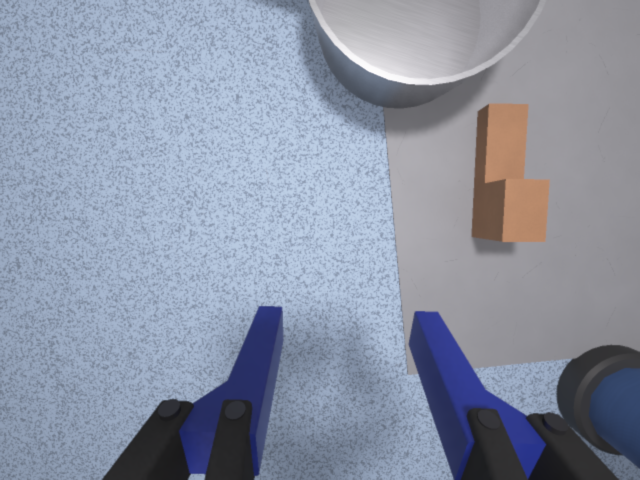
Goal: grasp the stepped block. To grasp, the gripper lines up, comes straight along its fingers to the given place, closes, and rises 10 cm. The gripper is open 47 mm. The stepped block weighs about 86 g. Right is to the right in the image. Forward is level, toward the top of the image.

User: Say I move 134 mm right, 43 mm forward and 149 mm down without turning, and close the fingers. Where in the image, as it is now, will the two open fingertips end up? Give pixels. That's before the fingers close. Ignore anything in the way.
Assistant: (466, 210) and (523, 212)

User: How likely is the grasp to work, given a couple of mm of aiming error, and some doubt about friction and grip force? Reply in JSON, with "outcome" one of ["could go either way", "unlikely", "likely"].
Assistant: {"outcome": "likely"}
